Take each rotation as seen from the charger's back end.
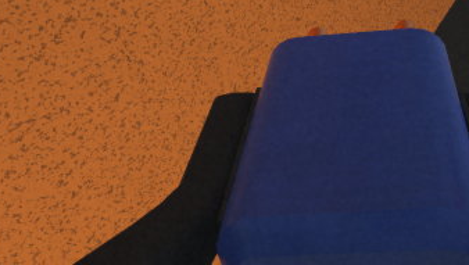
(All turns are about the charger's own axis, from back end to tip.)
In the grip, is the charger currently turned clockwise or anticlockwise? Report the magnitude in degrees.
6 degrees anticlockwise
